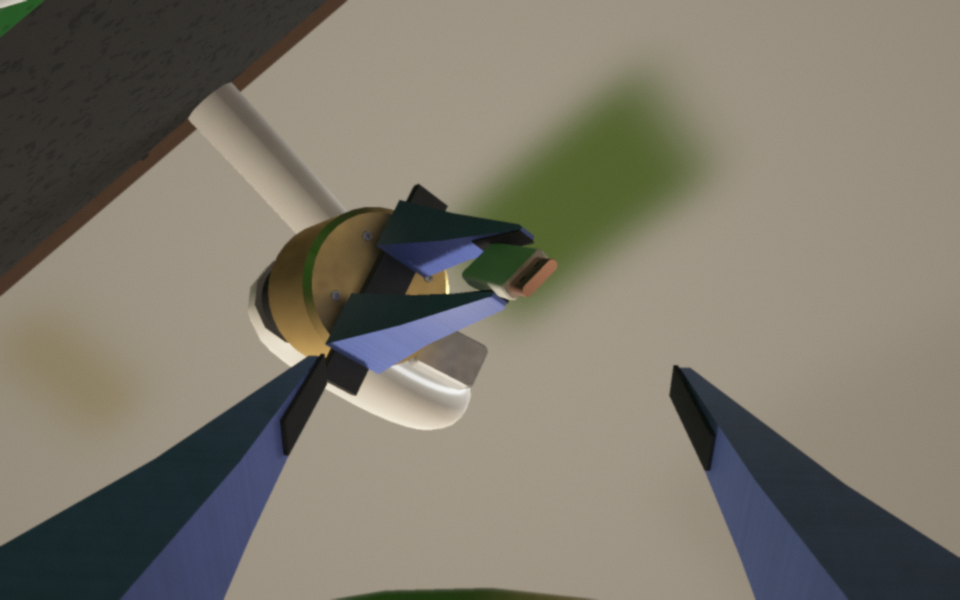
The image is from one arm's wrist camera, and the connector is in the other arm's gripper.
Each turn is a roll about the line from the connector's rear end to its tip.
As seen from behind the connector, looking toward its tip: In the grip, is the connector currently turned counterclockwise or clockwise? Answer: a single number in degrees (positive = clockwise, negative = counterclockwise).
-15
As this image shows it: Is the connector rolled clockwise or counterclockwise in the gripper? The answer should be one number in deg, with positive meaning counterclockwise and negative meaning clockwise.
-15
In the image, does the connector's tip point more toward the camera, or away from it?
toward
